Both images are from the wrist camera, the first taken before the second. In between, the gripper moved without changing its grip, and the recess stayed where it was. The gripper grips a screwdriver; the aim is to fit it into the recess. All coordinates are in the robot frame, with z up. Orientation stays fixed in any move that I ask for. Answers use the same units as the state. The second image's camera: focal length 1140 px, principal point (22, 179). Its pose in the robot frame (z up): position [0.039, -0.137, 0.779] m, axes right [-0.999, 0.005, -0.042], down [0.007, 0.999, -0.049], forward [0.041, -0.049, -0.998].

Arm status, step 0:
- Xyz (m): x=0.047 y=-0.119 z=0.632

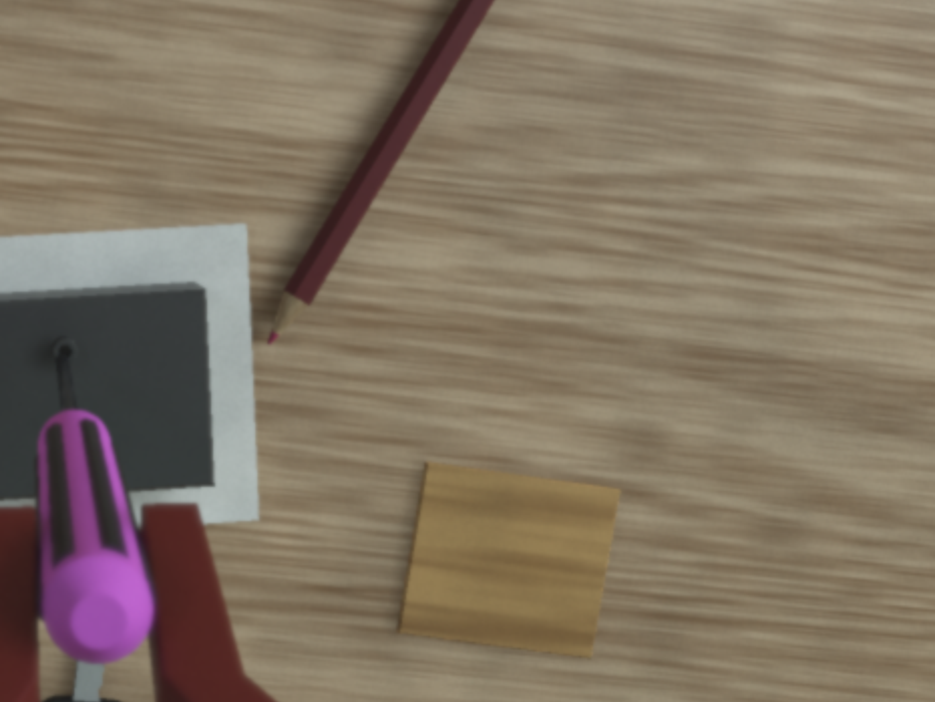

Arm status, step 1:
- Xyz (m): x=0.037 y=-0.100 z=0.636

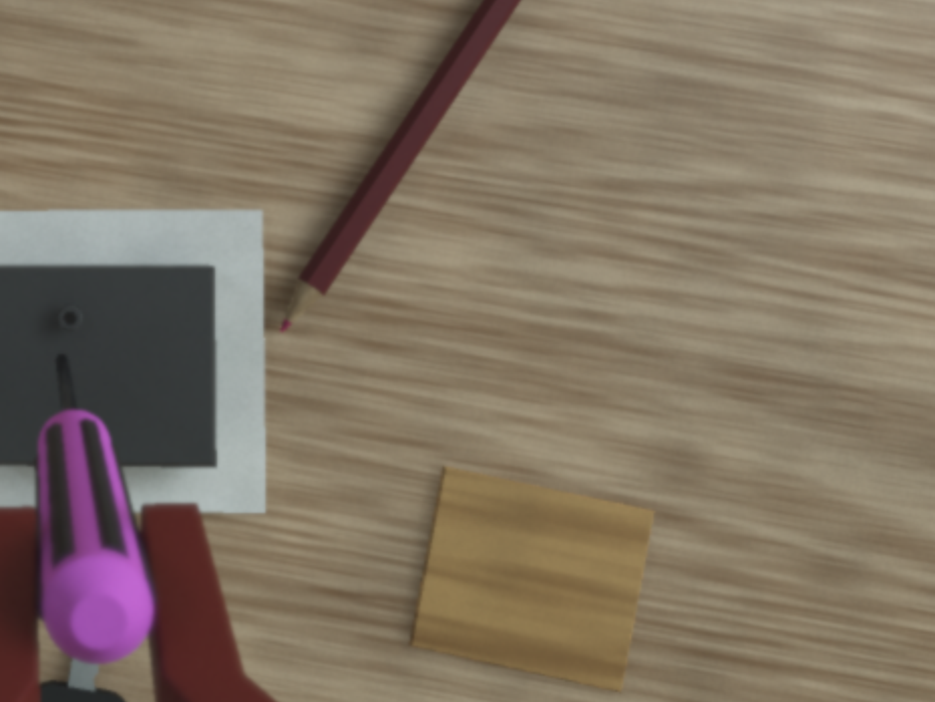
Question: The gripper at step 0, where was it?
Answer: x=0.047 y=-0.119 z=0.632
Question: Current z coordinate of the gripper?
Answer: 0.636 m
